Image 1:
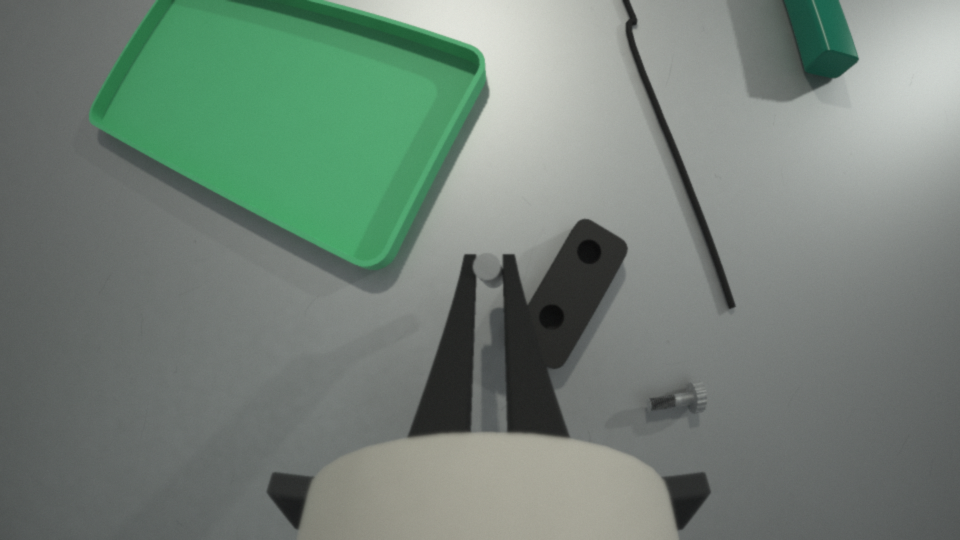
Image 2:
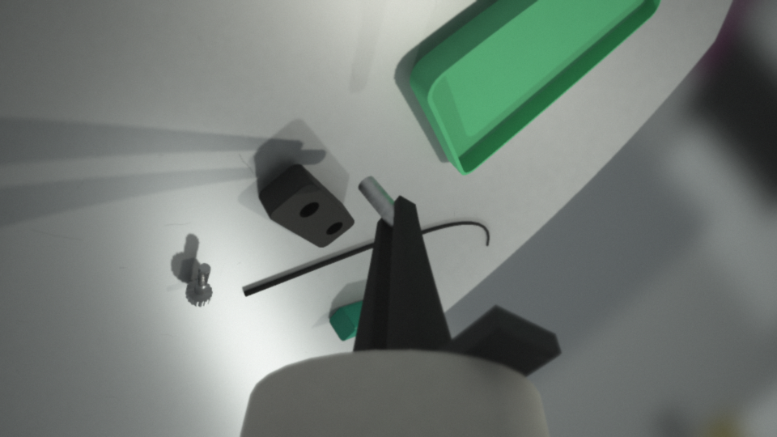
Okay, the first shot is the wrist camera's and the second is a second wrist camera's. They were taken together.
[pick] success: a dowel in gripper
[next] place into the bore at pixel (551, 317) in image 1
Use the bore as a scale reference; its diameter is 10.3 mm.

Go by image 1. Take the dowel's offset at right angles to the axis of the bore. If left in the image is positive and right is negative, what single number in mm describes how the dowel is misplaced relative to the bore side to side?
+23.4 mm
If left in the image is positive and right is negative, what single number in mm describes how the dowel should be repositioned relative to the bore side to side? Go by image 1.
-23.4 mm
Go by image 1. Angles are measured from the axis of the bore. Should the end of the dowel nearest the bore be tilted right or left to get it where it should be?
left
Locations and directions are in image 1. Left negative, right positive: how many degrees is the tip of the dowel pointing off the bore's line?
3°
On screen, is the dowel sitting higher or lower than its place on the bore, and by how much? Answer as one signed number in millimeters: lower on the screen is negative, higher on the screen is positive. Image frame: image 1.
+15.7 mm
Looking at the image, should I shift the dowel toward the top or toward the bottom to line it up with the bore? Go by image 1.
Shift it toward the bottom of the image.
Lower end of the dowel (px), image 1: (493, 277)
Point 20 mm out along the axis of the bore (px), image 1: (557, 316)
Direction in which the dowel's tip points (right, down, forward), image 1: [0.09, 0.12, 0.99]
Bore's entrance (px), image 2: (309, 209)
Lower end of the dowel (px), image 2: (366, 183)
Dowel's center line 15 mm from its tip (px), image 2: (385, 206)
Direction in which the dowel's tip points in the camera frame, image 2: [-0.58, -0.70, 0.42]
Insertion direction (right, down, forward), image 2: [-0.56, -0.73, 0.39]
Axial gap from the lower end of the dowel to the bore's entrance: 6.8 mm
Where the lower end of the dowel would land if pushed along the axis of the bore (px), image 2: (358, 173)
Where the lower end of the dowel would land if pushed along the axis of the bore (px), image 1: (493, 278)
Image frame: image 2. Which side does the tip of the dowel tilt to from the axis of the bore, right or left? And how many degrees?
2° left
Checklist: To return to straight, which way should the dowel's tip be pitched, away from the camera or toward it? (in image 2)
The tip should be pitched 2° toward the camera.
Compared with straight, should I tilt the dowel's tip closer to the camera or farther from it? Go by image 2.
Closer to the camera.
